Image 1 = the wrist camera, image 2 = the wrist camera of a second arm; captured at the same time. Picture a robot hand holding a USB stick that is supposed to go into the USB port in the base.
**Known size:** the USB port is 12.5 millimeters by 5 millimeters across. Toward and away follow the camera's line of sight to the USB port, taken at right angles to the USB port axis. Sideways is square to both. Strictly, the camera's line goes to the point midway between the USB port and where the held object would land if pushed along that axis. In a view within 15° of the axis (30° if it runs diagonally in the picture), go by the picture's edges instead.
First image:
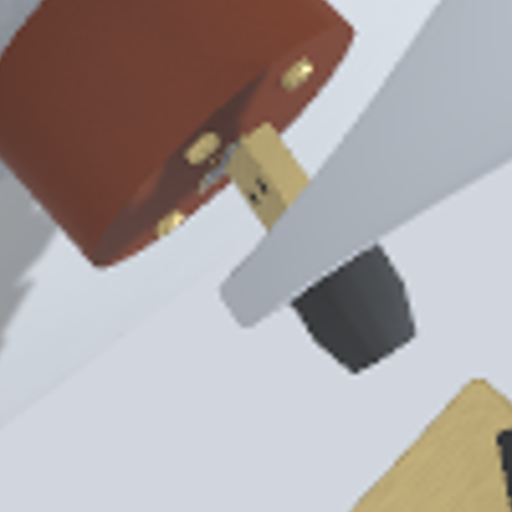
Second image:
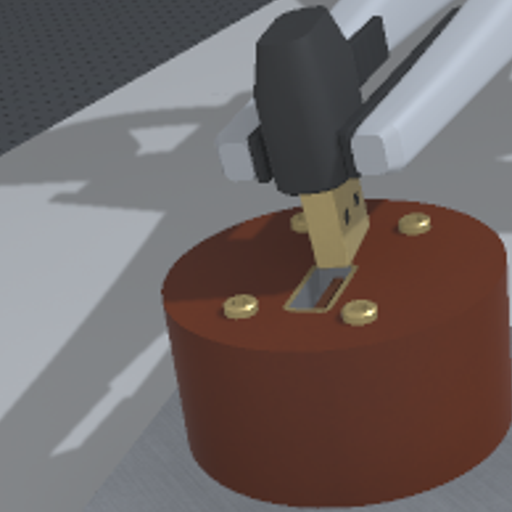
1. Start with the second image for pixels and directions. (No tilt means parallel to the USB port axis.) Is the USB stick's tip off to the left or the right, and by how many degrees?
The right, 6°

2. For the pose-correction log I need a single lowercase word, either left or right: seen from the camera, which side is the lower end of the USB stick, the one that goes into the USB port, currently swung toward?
right

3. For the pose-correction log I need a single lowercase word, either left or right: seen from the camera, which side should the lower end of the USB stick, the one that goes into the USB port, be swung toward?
left

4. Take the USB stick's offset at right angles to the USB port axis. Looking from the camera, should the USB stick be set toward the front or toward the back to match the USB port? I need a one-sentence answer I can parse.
It should be set toward the front.

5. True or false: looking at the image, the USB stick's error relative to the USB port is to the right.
True

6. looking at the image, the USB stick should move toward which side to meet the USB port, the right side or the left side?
the left side

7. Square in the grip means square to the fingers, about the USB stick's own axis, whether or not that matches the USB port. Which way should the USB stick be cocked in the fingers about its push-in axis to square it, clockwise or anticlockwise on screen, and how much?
clockwise, 9°

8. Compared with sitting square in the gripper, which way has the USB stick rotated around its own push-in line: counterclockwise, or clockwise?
It has rotated counterclockwise, by 9 degrees.

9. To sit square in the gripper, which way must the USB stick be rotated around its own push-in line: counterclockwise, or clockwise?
It must be rotated clockwise, by 9 degrees.
